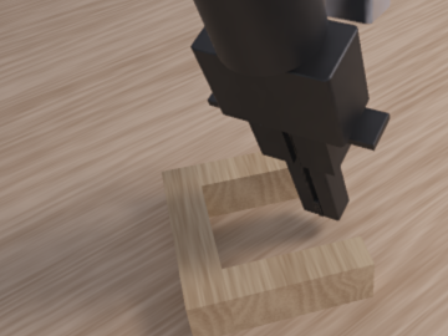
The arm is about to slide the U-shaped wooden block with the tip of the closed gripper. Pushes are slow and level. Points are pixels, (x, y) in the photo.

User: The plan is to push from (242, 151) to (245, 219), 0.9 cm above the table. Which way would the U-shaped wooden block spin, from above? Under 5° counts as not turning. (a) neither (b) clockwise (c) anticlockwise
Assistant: a
